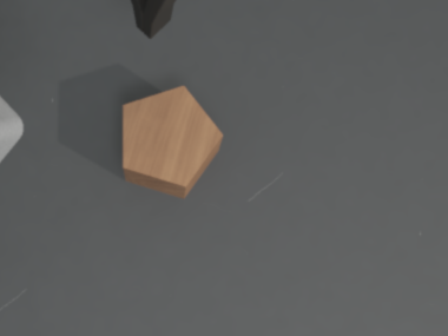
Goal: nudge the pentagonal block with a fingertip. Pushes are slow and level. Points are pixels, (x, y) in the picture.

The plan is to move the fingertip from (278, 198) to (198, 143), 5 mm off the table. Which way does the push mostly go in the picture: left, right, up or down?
left

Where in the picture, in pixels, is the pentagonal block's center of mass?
(167, 143)

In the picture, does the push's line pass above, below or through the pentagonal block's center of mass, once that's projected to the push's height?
Above it

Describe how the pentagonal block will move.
It slides, and turns counterclockwise by about 15° (seen from above).
